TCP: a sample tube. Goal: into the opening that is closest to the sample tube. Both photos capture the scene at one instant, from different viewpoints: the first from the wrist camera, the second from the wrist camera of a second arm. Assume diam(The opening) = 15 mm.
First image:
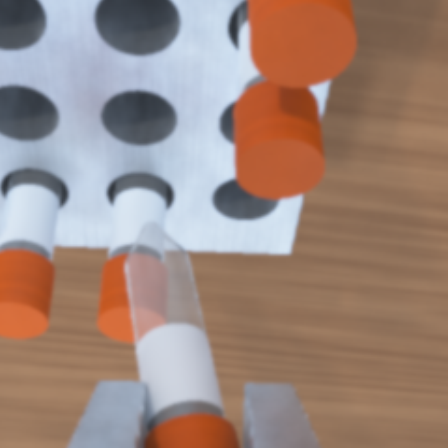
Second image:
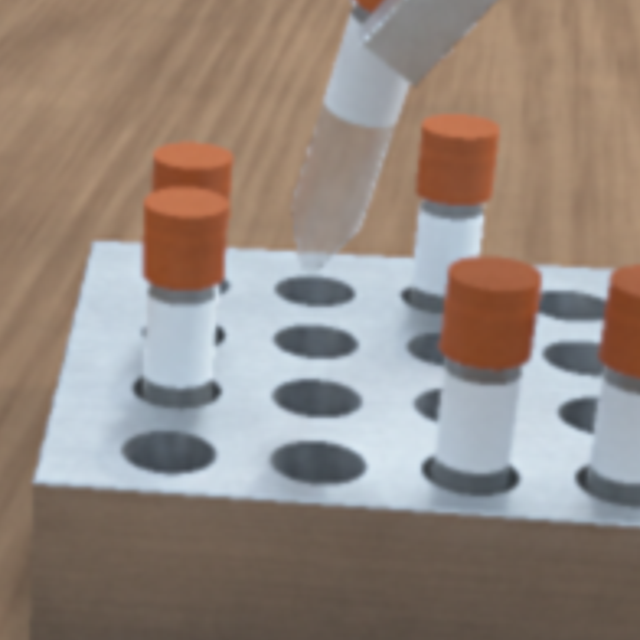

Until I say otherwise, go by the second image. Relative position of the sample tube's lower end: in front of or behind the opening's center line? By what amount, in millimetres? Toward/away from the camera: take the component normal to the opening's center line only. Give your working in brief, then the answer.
The second image: tip at (308, 268), opening at (316, 398)
The first image: tip at (150, 227), opening at (139, 118)
Let g be the gap along the axis, d the offset away from the second image's camera, and s the offset to the right in the second image
s ≈ -3.0 mm
In the second image it looks 20.5 mm out along the axis: 0.9 g + 0.43 d = 20.5
In the first image it looks 3.4 mm across the axis (right is positive): -1.0 d - 0.03 s = 3.4
Solving: g = 24.4 mm, d = -3.3 mm
So: in front, 3.3 mm

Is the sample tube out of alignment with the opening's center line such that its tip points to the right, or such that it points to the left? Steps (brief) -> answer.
Tip at (308, 268)
30 mm back along its center line: (362, 103)
If it were straight, that would be at (323, 85)
The difference has a component of 40.1 px to the right
At about 6.71 px/mm, that's 40.1 / 6.71 = 6.0 mm
Its rear end leans asin(6.0 / 30) = 12° that way, so its tip points to the left
So: left

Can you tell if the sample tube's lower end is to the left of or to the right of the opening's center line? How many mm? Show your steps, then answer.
Tip at (308, 268), opening at (316, 398)
Gap along the axis ≈ 24.3 mm
Pushed straight in, it lands at (297, 405)
Its miss has a component of 18.6 px to the left
Scale that way ≈ 6.16 px/mm
Offset = 18.6 / 6.16 = 3.0 mm
So: left, 3.0 mm

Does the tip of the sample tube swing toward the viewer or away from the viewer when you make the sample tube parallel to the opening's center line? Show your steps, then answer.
If it were straight, the sample tube would be seen about 68° from end-on
It's seen about 60° from end-on
Its rear end leans 68 - 60 = 8° toward the viewer, so its tip points away from the viewer
So: toward

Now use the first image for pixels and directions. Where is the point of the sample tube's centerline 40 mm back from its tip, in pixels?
(182, 403)

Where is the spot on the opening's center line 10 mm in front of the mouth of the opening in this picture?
(136, 156)

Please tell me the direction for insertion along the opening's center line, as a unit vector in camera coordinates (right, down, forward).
[0.02, -0.82, 0.58]

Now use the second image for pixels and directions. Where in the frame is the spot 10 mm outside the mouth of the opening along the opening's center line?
(321, 343)

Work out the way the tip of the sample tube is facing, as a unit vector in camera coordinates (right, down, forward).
[-0.17, 0.79, 0.59]

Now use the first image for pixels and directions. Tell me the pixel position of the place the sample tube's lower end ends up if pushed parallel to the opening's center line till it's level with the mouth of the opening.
(155, 130)

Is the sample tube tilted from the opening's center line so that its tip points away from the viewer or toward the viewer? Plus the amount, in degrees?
away, 12°

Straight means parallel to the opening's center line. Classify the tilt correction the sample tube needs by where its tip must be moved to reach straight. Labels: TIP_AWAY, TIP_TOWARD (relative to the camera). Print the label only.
TIP_TOWARD
